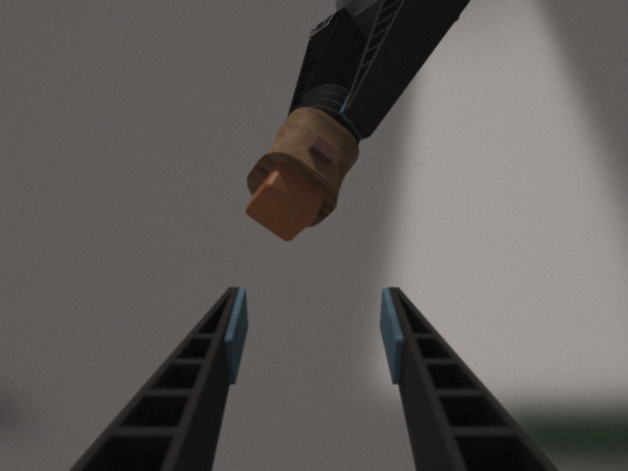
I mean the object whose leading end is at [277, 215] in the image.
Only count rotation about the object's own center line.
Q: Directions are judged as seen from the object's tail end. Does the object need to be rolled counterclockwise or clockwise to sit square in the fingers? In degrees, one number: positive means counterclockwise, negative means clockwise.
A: 17

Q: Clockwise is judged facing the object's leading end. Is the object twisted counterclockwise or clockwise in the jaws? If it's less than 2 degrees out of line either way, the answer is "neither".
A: counterclockwise
